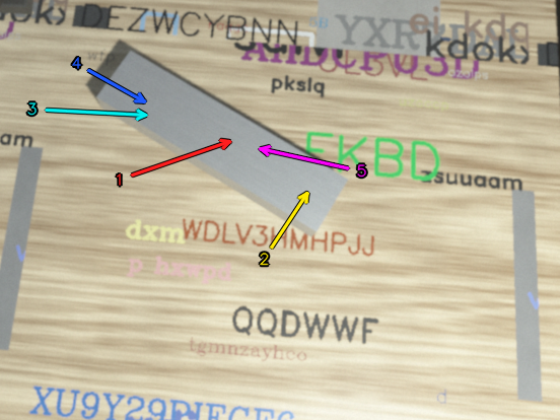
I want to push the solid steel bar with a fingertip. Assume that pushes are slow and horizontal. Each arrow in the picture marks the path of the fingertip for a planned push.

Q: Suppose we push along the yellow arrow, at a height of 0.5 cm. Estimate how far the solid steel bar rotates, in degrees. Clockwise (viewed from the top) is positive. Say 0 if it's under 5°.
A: -13
